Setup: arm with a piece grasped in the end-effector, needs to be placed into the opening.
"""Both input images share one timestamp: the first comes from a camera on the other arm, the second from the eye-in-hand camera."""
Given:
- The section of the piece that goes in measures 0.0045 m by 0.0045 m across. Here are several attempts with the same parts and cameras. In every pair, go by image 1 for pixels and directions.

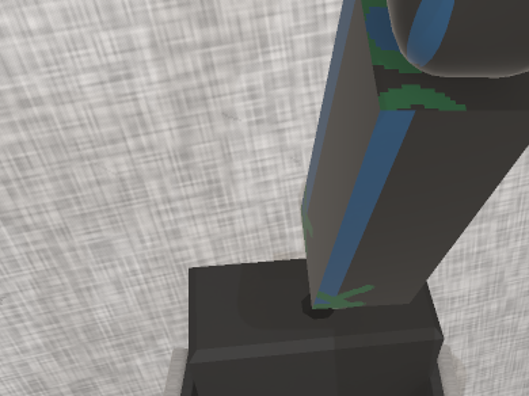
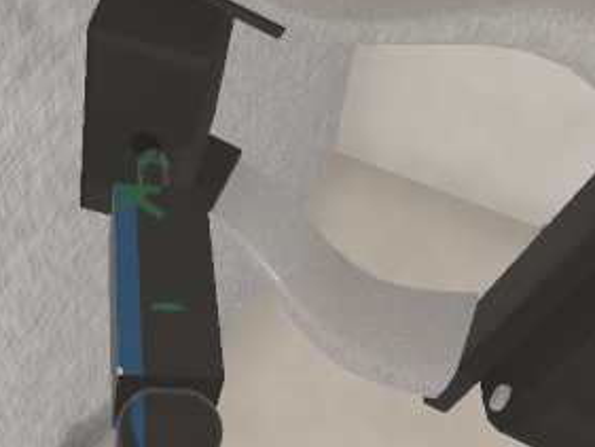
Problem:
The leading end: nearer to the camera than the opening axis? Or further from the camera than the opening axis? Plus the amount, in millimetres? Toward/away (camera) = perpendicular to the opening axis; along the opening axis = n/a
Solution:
2 mm nearer
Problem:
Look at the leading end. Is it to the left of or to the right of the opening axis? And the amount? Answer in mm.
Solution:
3 mm right
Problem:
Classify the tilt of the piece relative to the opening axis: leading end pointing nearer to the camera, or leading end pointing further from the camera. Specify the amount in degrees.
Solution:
15° further
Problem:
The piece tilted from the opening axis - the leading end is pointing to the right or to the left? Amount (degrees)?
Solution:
7° left

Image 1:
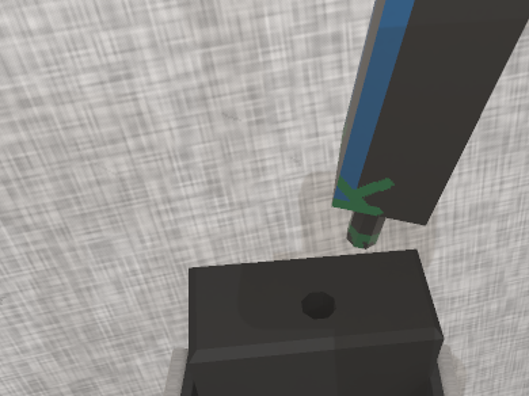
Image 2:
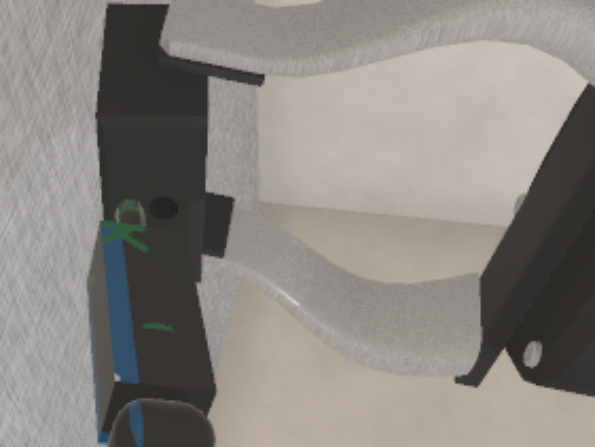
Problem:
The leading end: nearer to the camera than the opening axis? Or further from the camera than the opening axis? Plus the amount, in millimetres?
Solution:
7 mm further
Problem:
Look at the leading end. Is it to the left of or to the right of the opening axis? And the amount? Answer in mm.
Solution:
6 mm right
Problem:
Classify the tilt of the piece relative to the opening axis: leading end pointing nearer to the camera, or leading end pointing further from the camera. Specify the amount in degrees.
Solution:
5° further
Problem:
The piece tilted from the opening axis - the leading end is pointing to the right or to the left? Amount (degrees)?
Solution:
8° left

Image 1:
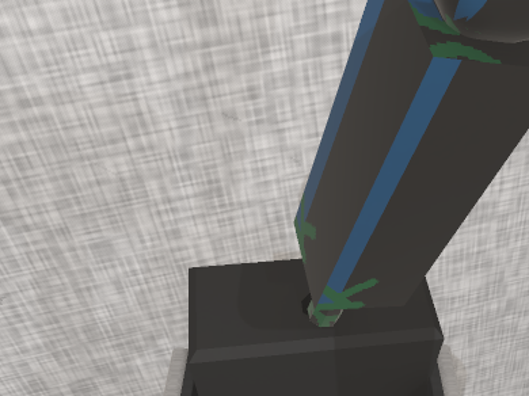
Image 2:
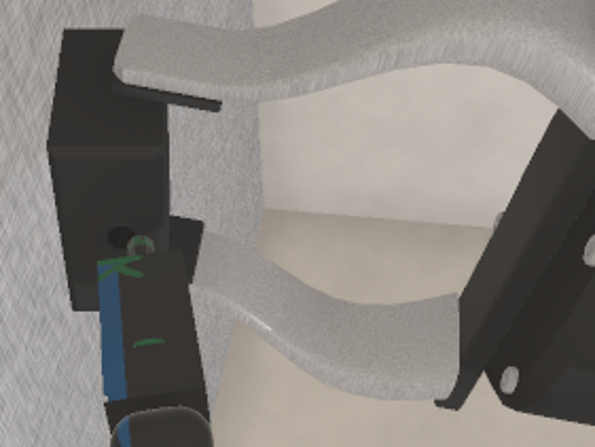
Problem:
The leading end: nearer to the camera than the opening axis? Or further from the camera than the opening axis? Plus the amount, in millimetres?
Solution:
3 mm nearer
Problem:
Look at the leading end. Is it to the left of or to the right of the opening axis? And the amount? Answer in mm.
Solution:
1 mm right
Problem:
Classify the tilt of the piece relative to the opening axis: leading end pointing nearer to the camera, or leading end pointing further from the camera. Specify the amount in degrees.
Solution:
4° further
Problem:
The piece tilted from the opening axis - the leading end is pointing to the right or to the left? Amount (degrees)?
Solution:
14° left

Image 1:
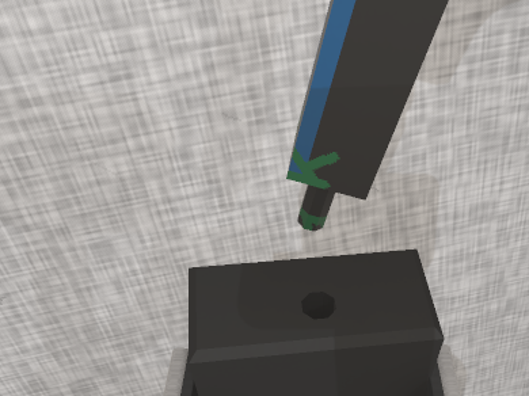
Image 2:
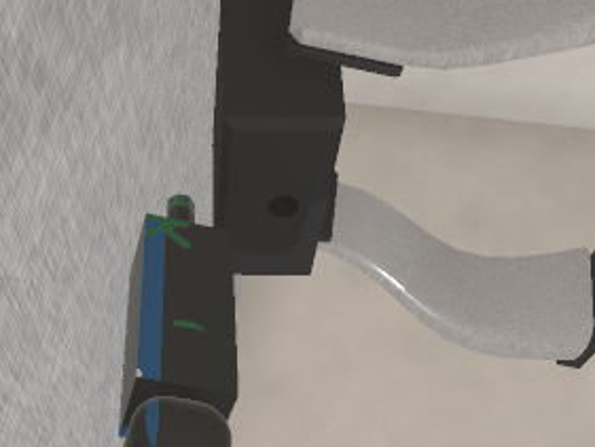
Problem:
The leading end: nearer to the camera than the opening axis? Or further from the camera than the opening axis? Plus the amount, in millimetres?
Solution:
17 mm further
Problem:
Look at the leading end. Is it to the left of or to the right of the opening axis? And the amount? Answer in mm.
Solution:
2 mm left
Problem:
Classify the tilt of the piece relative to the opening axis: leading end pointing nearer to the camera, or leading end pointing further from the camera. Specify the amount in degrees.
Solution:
2° nearer
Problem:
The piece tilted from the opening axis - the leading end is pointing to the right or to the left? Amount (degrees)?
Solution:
13° left

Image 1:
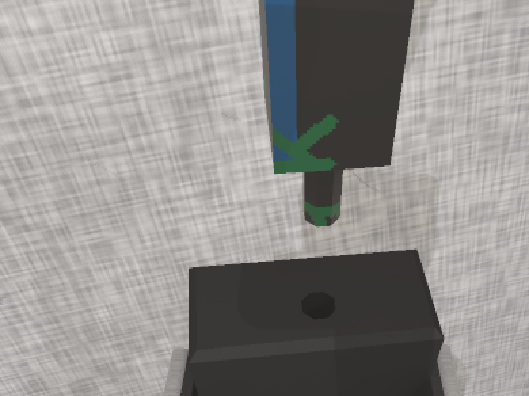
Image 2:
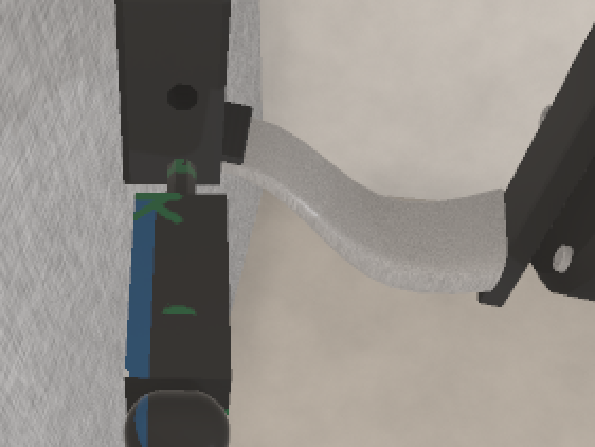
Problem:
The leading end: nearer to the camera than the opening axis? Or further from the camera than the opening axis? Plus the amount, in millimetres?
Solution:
0 mm
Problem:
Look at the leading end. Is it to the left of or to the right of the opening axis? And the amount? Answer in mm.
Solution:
0 mm
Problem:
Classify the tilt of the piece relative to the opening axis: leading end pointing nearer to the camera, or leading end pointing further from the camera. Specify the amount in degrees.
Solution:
0°
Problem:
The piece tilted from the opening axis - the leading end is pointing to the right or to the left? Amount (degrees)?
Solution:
0°

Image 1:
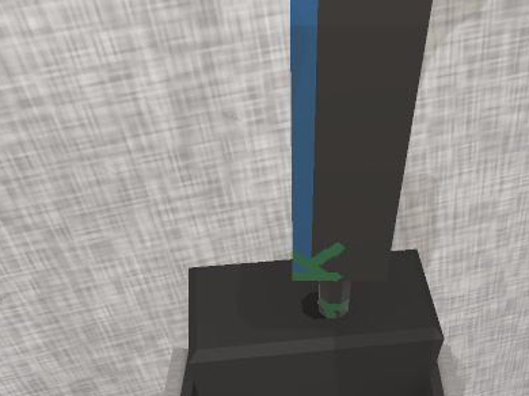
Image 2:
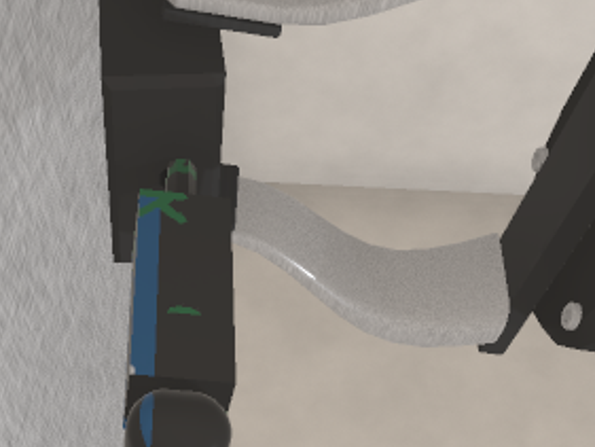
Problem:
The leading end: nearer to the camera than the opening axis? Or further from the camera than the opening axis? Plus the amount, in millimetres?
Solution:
1 mm nearer
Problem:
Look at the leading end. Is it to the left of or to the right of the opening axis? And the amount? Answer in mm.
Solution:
2 mm right
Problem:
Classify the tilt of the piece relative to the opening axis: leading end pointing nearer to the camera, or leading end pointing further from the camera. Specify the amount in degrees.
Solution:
4° nearer
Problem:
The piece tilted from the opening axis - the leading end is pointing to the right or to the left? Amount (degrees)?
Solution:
0°
